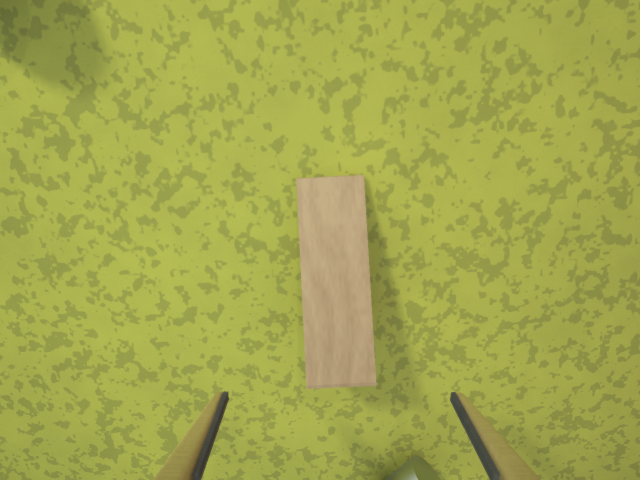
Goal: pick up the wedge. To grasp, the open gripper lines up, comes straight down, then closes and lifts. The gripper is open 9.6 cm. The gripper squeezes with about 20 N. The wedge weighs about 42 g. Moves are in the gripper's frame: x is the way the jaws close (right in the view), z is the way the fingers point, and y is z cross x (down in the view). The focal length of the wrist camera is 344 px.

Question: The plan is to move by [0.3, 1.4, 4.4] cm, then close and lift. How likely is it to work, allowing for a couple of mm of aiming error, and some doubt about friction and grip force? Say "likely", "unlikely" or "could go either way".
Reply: unlikely

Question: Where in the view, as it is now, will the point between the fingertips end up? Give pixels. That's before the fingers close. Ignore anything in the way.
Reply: [339, 360]

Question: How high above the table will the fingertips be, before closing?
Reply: 1.2 cm

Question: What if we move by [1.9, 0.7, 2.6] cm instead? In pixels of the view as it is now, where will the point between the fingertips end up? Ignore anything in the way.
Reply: [373, 371]

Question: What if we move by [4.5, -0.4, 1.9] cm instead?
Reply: [429, 360]

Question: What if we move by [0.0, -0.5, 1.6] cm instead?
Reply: [337, 362]

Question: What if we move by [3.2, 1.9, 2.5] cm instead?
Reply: [398, 390]
